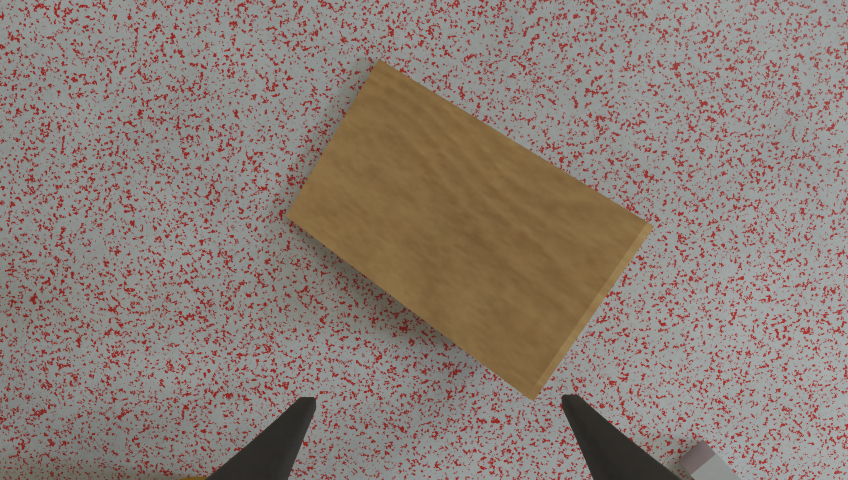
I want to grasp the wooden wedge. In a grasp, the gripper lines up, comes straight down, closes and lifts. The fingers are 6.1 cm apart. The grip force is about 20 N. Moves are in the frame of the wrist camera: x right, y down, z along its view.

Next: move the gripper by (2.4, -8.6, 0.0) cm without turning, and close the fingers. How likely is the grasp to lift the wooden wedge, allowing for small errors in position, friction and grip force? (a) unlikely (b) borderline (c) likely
a

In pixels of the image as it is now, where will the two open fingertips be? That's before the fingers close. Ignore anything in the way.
(414, 57) and (660, 53)

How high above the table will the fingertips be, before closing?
2.2 cm
